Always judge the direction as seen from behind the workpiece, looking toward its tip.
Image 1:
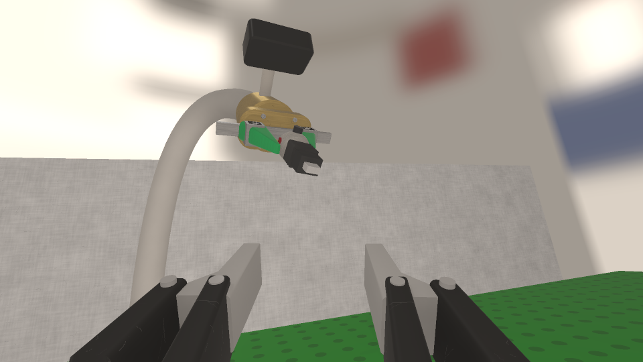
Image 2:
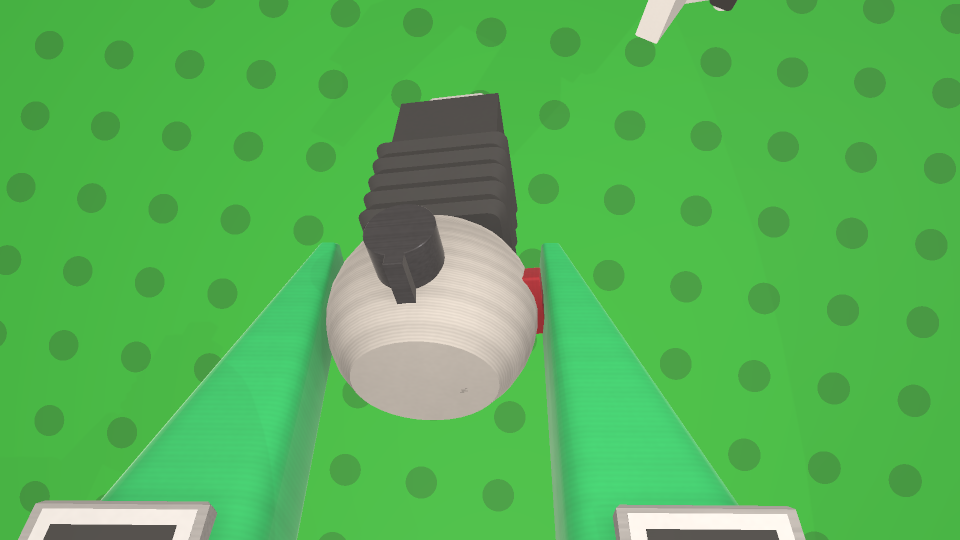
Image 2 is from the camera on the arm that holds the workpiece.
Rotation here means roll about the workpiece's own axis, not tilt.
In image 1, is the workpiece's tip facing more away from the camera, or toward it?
toward
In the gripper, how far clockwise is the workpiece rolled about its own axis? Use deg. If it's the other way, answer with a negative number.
-8
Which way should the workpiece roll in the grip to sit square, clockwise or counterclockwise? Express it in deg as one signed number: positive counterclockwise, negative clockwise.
-8
